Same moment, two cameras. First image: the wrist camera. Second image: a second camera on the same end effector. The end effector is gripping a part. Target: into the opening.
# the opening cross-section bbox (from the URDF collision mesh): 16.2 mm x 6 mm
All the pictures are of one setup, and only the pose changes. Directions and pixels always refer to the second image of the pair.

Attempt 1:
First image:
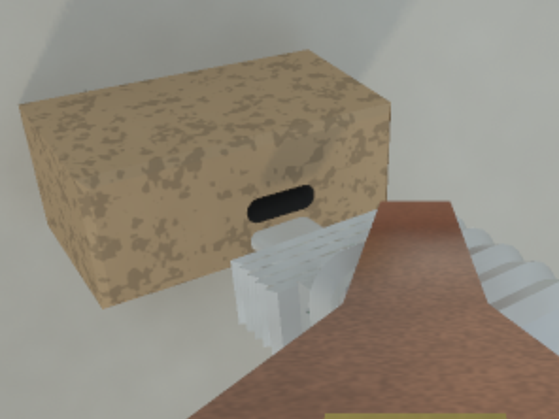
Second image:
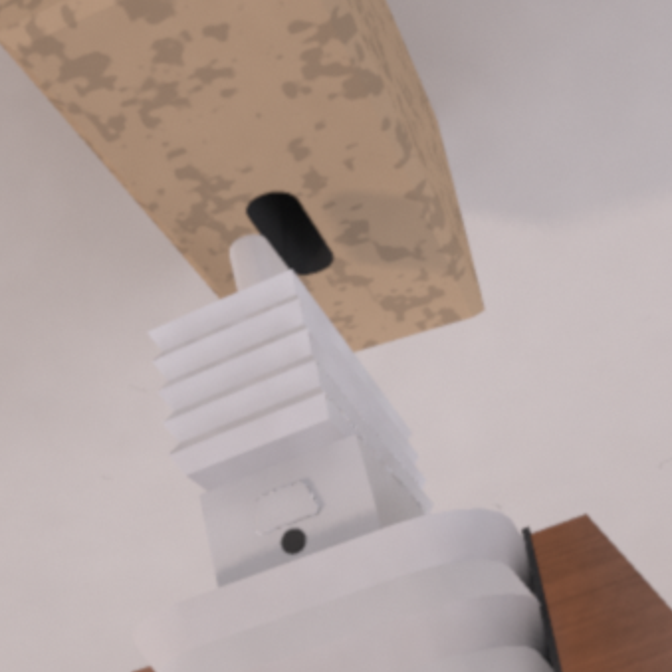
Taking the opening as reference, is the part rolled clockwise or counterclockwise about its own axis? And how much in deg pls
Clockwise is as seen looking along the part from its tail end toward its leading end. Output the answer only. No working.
0 degrees
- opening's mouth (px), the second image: [291, 235]
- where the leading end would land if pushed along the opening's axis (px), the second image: [261, 219]

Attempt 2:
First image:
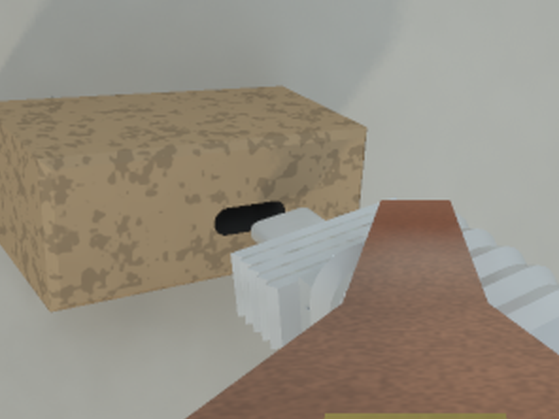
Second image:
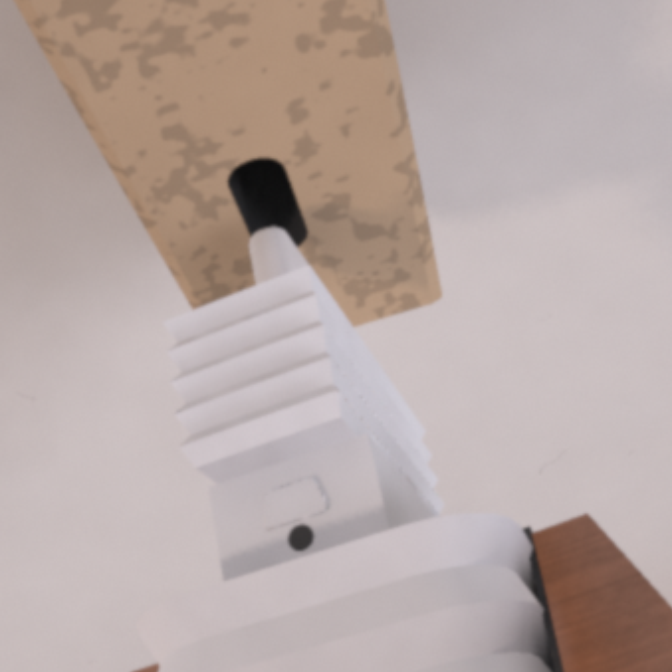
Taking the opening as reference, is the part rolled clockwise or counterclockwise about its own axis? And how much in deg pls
counterclockwise, 9 degrees
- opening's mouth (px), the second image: [269, 208]
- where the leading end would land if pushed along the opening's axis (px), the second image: [278, 232]

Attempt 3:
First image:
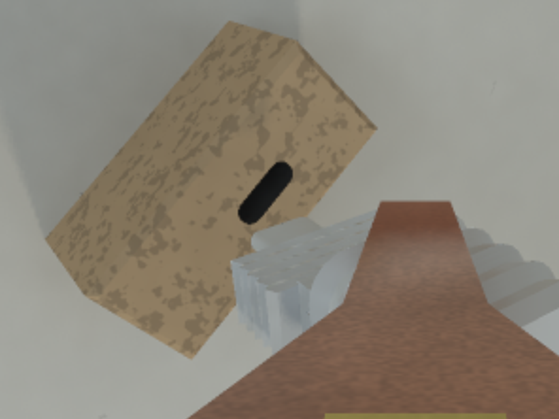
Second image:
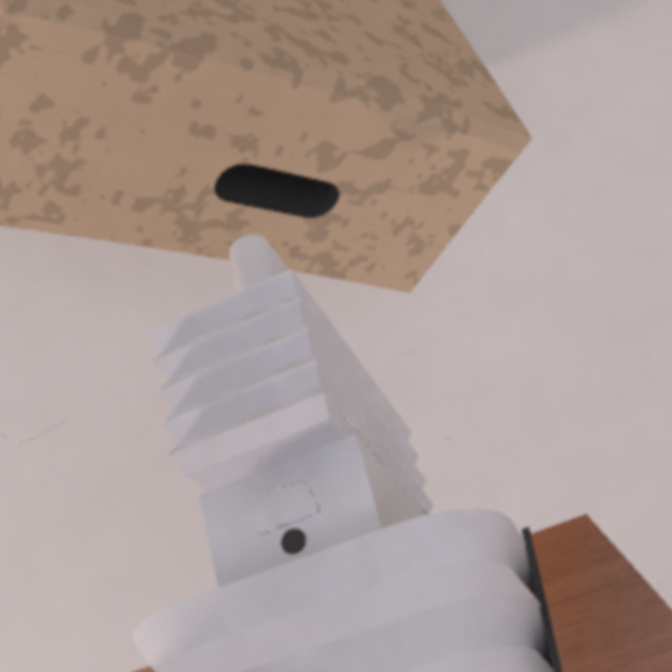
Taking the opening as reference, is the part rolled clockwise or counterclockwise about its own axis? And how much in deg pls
clockwise, 38 degrees
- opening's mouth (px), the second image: [278, 191]
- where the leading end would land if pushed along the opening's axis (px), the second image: [237, 185]

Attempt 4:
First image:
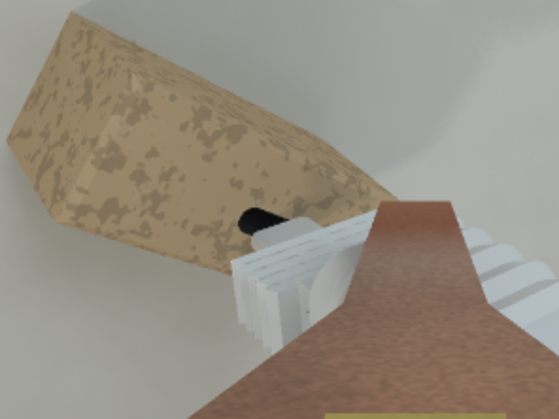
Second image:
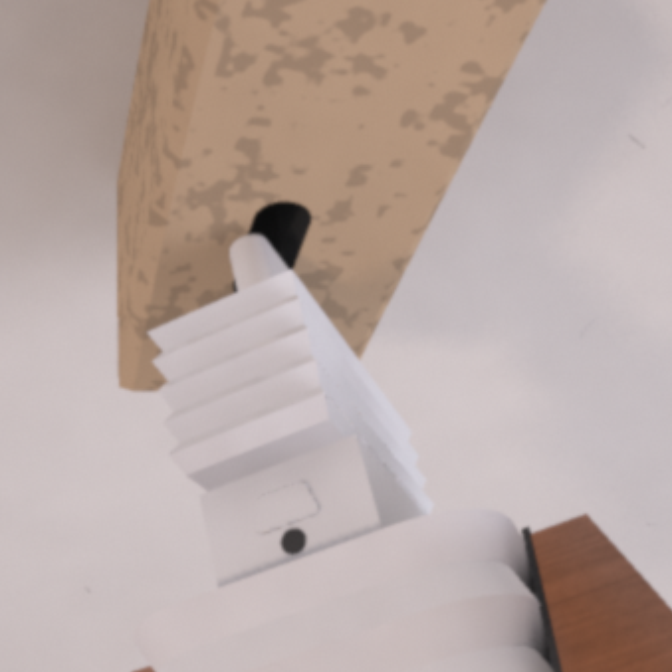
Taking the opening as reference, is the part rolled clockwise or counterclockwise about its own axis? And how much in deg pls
counterclockwise, 36 degrees
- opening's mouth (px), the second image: [270, 253]
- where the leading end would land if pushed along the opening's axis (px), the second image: [266, 265]

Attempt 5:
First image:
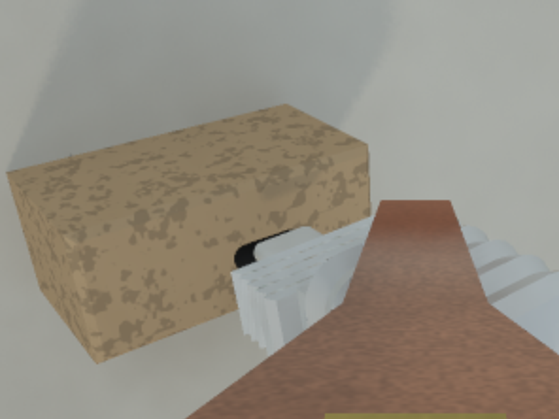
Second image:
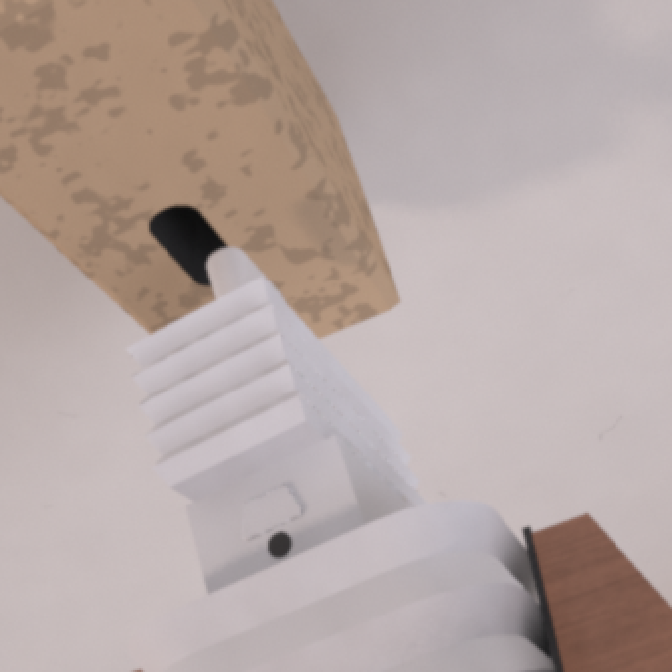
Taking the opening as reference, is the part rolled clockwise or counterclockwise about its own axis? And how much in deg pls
counterclockwise, 2 degrees
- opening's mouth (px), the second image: [196, 247]
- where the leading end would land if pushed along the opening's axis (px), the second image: [234, 230]

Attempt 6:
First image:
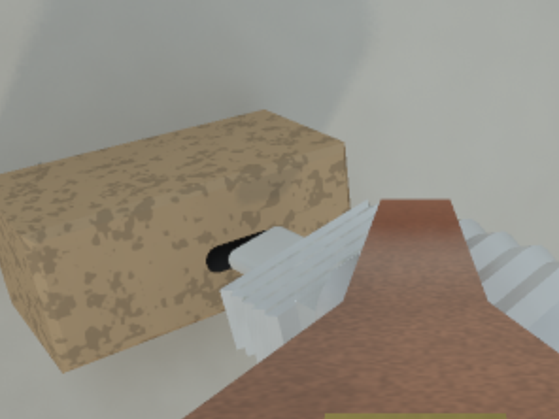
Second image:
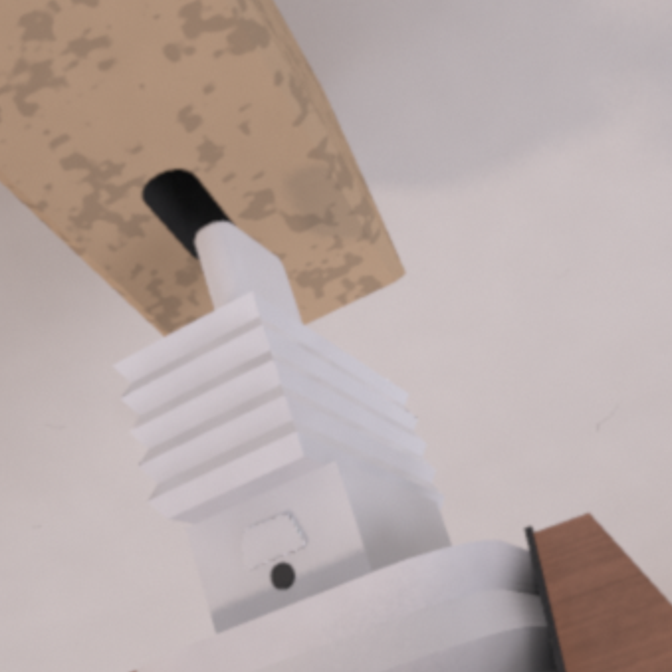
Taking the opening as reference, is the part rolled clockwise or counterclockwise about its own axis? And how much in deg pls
counterclockwise, 7 degrees
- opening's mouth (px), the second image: [193, 217]
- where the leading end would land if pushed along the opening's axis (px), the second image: [223, 202]
